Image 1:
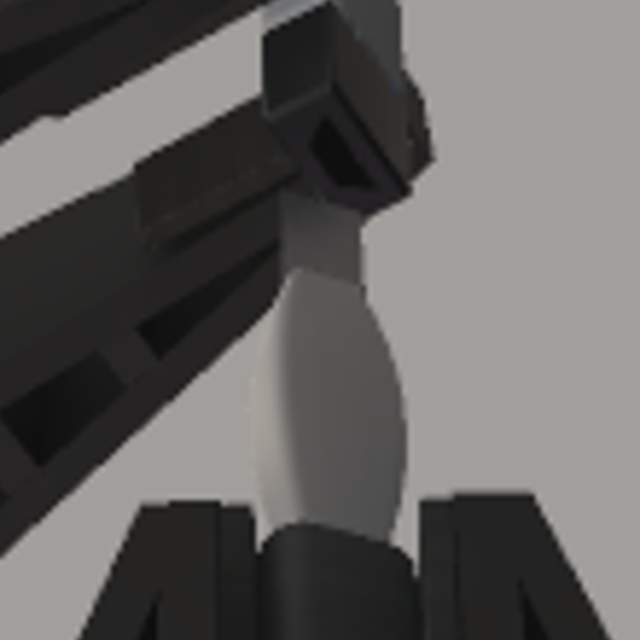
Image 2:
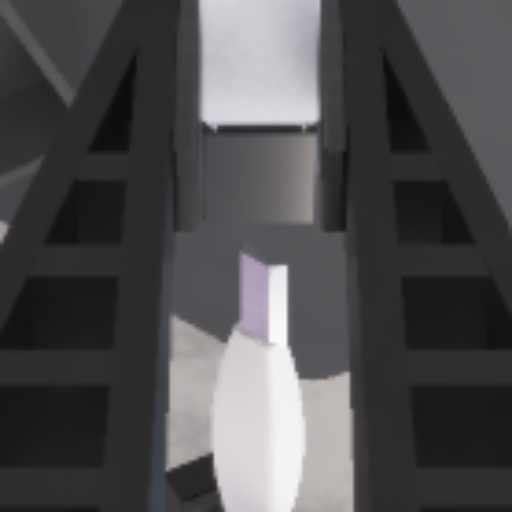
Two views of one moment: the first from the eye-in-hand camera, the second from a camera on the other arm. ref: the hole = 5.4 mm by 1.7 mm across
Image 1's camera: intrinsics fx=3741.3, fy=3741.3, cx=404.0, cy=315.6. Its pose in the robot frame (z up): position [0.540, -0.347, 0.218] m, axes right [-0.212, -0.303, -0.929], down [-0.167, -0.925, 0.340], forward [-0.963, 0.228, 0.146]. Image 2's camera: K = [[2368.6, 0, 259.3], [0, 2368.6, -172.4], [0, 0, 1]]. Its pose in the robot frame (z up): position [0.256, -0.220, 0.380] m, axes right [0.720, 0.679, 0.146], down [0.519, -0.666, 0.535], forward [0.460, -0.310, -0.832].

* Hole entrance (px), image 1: [338, 160]
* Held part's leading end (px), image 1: [315, 208]
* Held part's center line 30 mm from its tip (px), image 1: [336, 579]
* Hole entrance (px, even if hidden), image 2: [259, 206]
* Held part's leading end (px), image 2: [260, 256]
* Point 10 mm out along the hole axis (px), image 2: [259, 308]
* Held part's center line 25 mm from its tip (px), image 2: [256, 494]
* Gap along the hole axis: 3.6 mm
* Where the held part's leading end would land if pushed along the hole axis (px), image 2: [260, 218]
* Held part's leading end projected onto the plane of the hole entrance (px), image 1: [314, 170]
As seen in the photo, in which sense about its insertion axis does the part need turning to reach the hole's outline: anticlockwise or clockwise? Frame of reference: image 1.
clockwise
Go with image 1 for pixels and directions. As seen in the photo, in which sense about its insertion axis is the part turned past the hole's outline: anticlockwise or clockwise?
anticlockwise
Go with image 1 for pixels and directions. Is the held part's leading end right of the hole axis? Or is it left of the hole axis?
Left
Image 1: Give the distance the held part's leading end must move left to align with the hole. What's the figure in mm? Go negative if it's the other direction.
-1.2
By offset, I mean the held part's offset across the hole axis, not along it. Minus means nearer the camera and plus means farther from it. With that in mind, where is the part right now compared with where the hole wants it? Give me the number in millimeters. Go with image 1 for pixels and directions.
+0.6 mm
